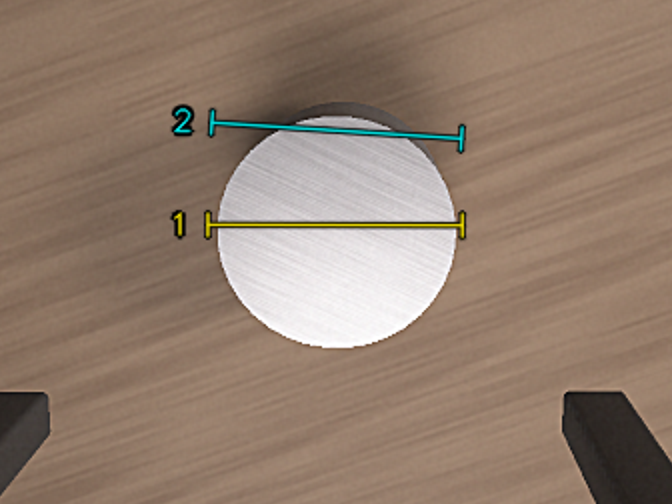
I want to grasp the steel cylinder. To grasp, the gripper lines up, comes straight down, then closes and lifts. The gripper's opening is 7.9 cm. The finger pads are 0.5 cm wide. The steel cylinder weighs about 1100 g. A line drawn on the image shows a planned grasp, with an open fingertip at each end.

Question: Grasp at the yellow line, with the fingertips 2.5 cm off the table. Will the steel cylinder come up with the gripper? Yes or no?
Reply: Yes
